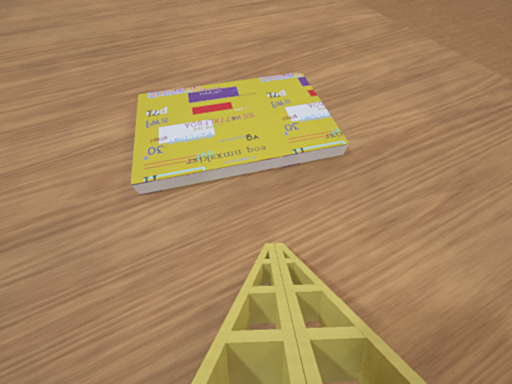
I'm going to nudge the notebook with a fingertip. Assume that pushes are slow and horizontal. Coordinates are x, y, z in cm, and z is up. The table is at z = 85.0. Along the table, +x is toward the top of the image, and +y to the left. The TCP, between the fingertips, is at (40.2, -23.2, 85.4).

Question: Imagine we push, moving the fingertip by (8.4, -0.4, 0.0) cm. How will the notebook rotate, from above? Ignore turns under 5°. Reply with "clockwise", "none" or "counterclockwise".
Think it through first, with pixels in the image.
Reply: The push goes from (273, 250) to (273, 132).
In the image, it goes mostly up.
The center of mass is at (234, 123).
The push's line passes right of the center of mass.
Pushing up, right of the center of mass, turns it counterclockwise.
Answer: counterclockwise
